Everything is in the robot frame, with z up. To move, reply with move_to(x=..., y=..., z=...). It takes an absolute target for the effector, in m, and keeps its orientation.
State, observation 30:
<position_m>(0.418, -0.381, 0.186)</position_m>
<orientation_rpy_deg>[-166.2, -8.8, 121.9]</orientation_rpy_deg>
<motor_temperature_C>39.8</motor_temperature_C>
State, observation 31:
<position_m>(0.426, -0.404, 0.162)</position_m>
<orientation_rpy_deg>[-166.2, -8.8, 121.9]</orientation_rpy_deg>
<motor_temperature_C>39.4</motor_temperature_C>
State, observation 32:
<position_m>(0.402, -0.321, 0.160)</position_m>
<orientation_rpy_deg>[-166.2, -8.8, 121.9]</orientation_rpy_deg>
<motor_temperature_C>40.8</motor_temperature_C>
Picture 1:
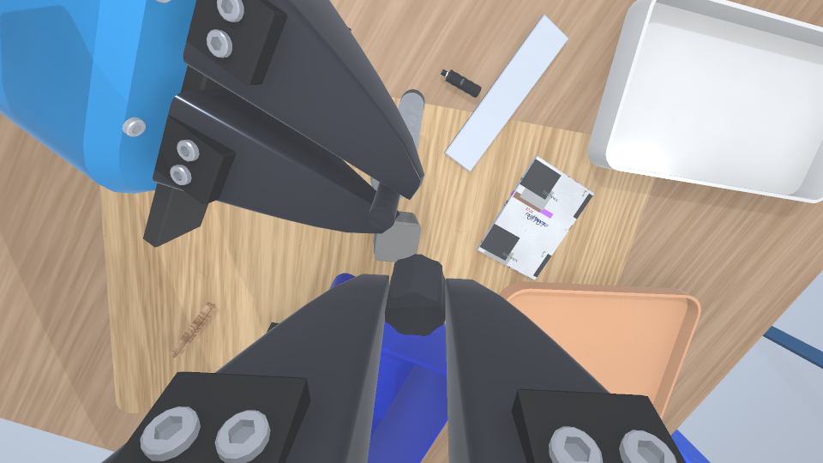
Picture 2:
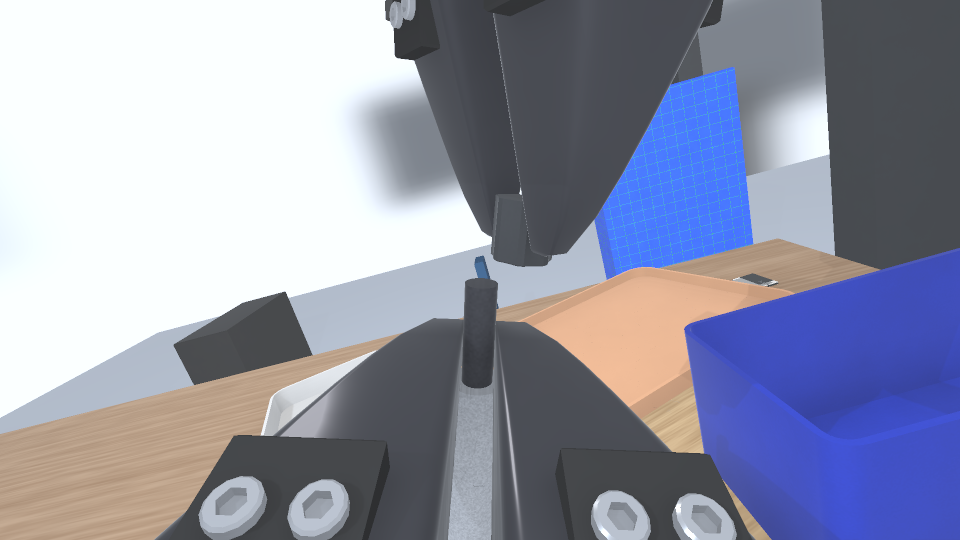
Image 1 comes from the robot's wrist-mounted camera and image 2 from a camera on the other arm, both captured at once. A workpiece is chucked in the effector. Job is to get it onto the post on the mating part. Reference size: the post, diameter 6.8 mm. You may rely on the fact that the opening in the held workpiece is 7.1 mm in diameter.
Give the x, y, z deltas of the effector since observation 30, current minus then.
(-0.016, 0.060, -0.026)
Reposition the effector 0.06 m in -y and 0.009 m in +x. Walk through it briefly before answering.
Now at (0.402, -0.321, 0.160)
Move by (0.009, -0.060, 0.000)
x: 0.402 + 0.009 = 0.411
y: -0.321 - 0.060 = -0.381
z: 0.160 + 0.000 = 0.160
Final answer: move_to(x=0.411, y=-0.381, z=0.160)
